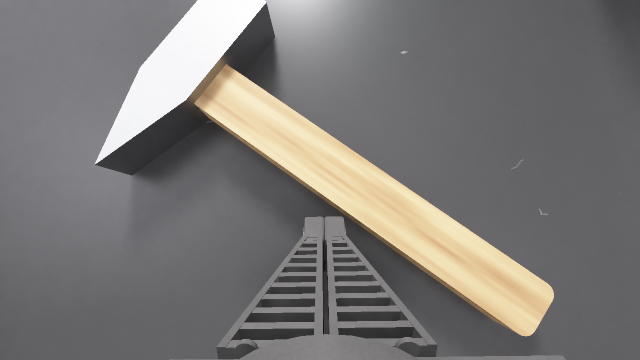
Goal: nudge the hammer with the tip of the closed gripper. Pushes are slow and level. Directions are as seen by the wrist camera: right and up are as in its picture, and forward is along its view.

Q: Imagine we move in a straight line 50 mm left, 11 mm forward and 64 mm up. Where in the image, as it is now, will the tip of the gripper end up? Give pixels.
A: (229, 108)

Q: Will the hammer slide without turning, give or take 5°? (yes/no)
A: no
